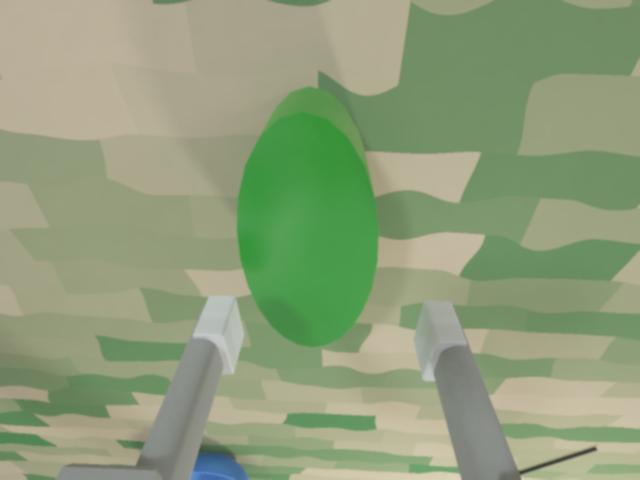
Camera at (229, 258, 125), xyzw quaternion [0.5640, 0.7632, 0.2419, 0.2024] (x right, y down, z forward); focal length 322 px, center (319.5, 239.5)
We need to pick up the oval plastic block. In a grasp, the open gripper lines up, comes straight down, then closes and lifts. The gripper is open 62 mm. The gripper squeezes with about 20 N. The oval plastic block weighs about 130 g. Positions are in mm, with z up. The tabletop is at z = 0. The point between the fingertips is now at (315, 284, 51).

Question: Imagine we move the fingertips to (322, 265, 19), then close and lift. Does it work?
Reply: No

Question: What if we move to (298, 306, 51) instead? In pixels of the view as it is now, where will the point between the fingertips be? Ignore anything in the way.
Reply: (407, 300)
